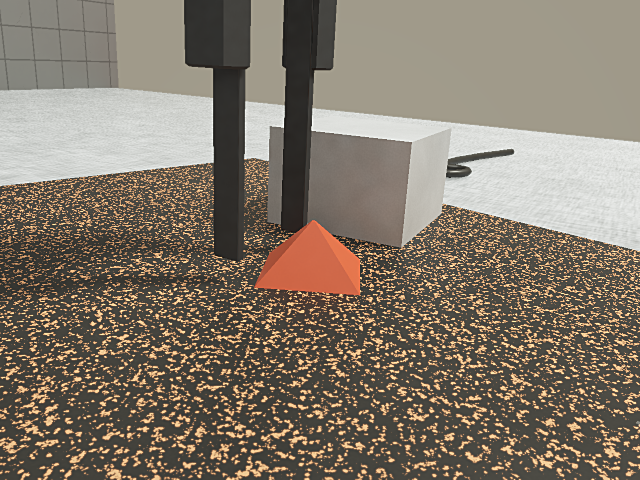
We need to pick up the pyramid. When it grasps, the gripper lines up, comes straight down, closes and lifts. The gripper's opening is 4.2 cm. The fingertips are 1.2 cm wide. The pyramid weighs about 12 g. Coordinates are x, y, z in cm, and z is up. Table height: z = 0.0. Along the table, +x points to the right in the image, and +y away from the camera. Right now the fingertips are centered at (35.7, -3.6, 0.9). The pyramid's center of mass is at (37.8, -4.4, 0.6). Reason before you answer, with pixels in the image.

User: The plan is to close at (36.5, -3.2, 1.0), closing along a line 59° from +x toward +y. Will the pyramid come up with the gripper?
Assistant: Open fingertips: (251, 251) and (307, 228)
Their height above the table: 1.0 cm
Way in: clear.
The fingers overlap it by 0.3 cm from their tips.
They meet a corner or a slope.
That's too steep for friction to hold.
Answer: No
